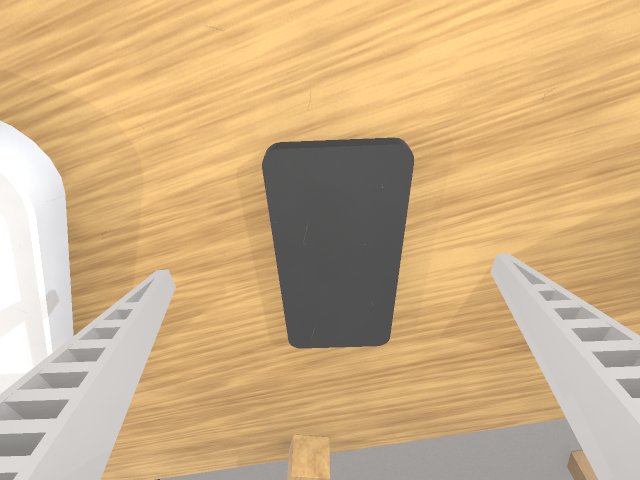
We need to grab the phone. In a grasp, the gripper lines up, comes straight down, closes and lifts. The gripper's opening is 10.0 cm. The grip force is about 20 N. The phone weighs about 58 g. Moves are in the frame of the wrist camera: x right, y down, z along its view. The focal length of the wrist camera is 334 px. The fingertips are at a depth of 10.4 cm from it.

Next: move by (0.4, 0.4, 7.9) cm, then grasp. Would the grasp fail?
No.

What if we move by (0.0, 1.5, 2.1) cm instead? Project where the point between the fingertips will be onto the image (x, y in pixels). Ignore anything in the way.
(328, 304)

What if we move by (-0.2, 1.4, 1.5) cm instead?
(324, 305)
